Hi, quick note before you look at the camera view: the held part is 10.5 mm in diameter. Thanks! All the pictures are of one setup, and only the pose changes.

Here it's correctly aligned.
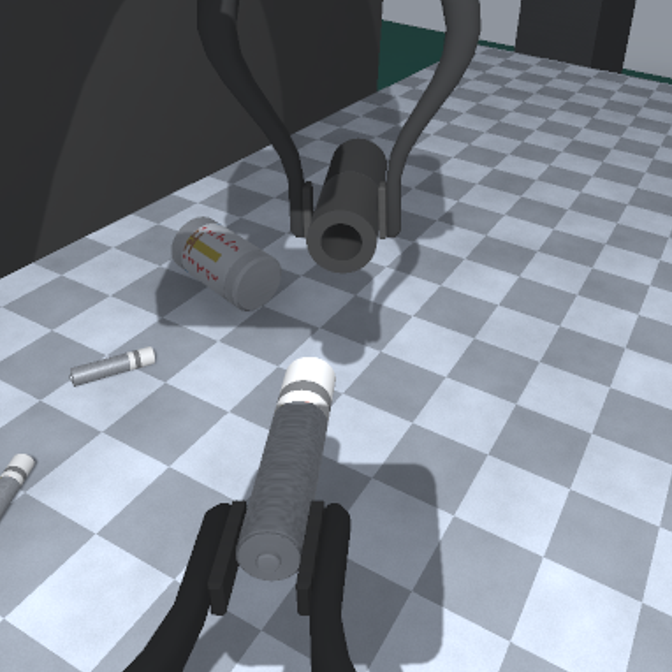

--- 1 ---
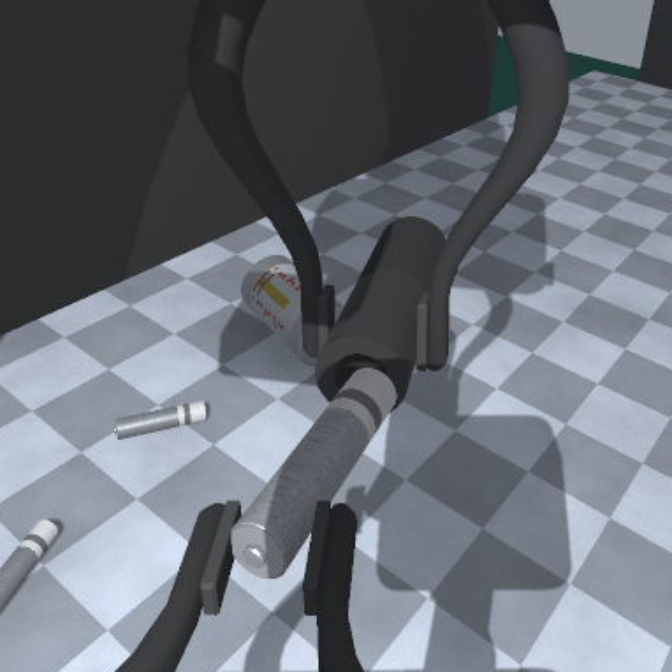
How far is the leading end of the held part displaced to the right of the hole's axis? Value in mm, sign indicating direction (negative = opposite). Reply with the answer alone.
3.3
